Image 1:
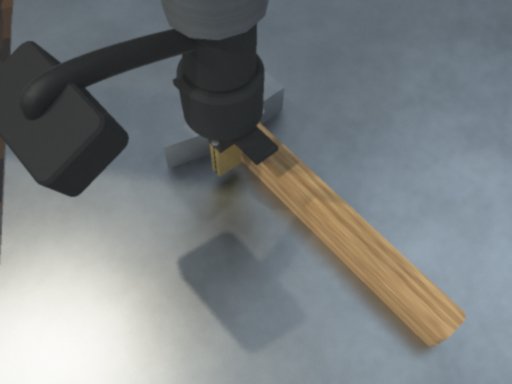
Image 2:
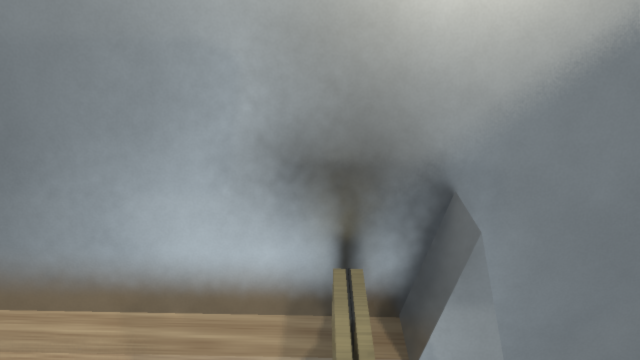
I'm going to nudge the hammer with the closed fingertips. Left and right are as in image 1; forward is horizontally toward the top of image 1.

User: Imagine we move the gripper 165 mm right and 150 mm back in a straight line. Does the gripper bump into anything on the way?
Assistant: Yes.
